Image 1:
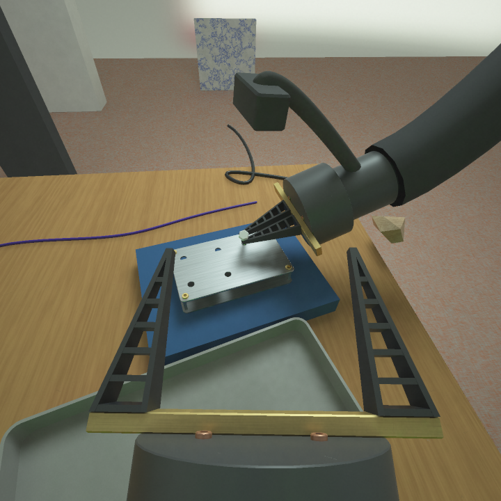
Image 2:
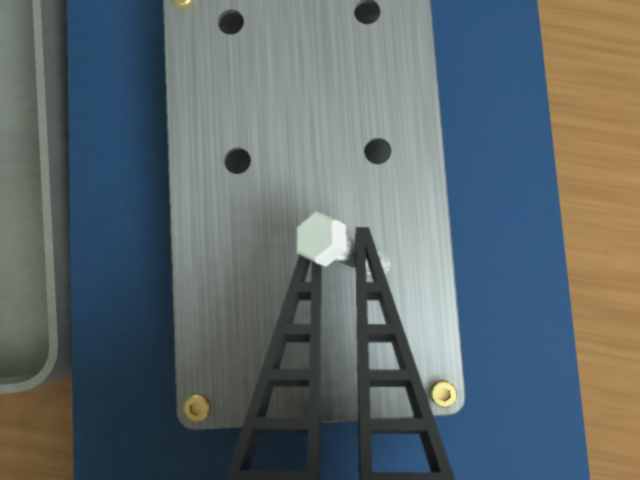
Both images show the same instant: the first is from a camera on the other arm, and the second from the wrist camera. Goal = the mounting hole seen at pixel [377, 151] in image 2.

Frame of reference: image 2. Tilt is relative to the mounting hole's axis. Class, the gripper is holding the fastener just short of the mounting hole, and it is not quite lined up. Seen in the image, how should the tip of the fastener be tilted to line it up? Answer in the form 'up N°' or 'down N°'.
up 9°
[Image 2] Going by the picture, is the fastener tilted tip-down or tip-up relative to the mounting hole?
tip-down
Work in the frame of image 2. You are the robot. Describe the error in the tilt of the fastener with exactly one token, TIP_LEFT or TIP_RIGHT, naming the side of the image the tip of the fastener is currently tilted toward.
TIP_RIGHT
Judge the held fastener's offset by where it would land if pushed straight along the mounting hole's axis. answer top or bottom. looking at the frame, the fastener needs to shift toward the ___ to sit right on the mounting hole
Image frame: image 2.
top
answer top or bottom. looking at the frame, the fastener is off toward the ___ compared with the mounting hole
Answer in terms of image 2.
bottom
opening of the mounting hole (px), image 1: (218, 250)
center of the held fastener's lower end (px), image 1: (244, 243)
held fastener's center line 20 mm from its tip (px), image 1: (243, 238)
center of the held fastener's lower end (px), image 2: (379, 265)
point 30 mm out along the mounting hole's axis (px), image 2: (388, 113)
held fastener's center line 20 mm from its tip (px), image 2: (341, 248)
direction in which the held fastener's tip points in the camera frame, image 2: [0.50, 0.24, 0.83]
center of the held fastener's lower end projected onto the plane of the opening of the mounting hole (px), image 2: (378, 266)
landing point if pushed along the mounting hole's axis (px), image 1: (244, 244)
